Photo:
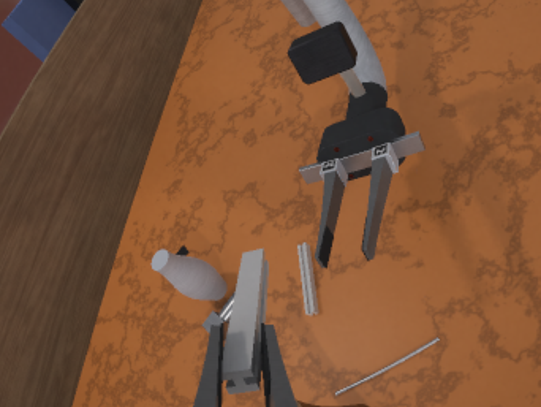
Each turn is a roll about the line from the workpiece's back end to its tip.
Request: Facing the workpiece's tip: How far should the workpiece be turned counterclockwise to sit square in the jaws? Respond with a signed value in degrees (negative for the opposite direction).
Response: +18

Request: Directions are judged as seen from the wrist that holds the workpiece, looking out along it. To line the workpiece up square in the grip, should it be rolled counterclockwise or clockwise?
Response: clockwise

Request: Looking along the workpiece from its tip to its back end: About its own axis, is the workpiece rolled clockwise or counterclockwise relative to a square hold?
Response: clockwise
